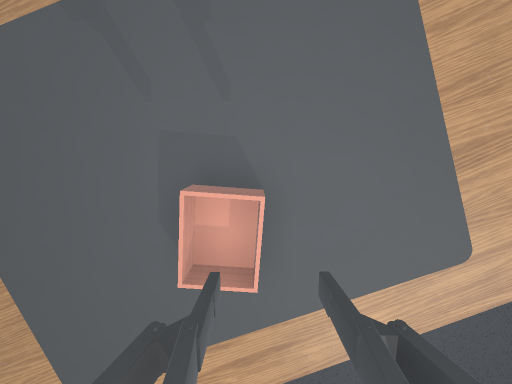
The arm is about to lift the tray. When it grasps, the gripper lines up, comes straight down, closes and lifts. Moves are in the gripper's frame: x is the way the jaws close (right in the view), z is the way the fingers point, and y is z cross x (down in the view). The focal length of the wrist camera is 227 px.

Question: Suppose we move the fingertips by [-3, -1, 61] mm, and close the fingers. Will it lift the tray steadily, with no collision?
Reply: No

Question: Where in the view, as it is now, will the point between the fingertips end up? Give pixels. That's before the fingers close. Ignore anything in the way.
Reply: [262, 245]

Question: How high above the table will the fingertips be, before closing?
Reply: 50 mm

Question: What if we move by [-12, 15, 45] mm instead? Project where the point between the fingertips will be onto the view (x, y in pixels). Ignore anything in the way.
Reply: [251, 270]

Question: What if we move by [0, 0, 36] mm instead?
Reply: [266, 259]

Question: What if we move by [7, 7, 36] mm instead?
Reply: [275, 267]

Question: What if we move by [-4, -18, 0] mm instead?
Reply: [264, 258]

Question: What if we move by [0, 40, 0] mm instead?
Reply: [269, 337]

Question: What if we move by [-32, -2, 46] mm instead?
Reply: [228, 251]

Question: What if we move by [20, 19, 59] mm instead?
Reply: [286, 267]

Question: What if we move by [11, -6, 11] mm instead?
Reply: [283, 266]
